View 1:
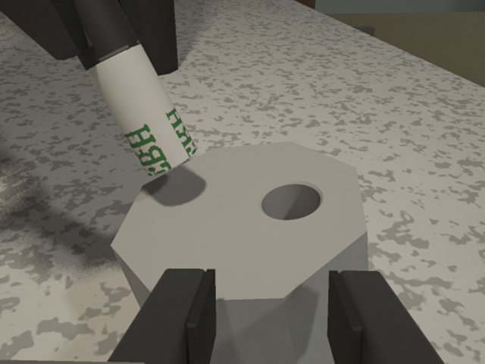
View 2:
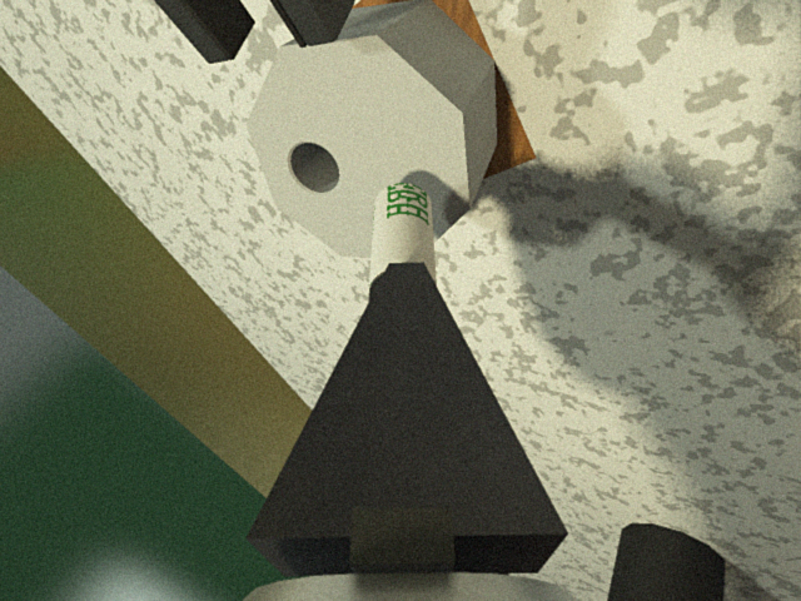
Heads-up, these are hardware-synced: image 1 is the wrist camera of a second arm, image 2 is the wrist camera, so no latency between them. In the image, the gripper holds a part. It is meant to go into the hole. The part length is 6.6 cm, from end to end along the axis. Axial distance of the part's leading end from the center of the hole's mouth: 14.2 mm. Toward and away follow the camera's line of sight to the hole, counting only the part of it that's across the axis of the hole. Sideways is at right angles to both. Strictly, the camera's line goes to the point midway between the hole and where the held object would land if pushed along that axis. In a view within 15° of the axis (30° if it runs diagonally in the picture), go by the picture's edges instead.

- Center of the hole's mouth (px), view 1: x=290, y=199
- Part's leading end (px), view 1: x=172, y=161
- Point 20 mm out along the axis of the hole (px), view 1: x=282, y=145
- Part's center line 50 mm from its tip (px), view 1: x=90, y=15
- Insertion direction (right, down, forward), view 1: [0.17, 0.82, 0.54]
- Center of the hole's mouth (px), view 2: x=313, y=169
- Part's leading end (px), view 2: x=402, y=206
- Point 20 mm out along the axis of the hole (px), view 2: x=287, y=196
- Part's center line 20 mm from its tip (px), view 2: x=402, y=248
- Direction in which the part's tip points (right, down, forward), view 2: [0.00, -0.75, 0.66]
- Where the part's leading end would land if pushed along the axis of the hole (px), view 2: x=415, y=185
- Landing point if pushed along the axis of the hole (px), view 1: x=183, y=196
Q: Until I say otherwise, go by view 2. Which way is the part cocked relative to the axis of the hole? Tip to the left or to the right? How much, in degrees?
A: Left, 18.1°
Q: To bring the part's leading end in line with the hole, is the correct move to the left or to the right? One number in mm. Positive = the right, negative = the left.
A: -31
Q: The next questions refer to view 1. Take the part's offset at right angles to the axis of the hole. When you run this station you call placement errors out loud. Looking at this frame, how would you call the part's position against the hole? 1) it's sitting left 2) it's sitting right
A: 1
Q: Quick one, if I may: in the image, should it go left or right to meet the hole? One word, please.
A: right
